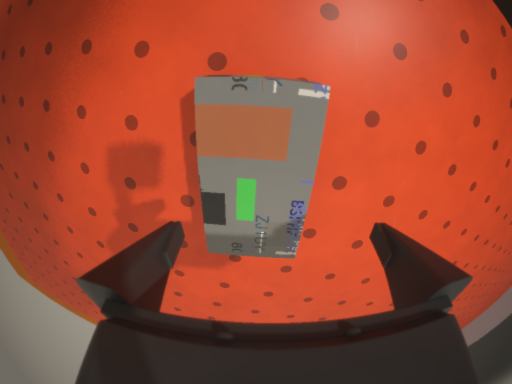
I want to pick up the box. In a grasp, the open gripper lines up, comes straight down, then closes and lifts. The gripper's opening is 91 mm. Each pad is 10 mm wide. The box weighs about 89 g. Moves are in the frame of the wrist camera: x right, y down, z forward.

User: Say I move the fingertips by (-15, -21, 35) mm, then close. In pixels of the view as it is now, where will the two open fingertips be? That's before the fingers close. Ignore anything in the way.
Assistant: (179, 186) and (323, 187)

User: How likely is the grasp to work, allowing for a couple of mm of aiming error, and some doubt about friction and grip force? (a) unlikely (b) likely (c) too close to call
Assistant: c

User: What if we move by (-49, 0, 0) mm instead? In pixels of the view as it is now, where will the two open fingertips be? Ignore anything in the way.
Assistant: (104, 223) and (273, 233)

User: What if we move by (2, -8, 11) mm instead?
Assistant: (194, 210) and (365, 211)

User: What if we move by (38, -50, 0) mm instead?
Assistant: (264, 123) and (422, 136)
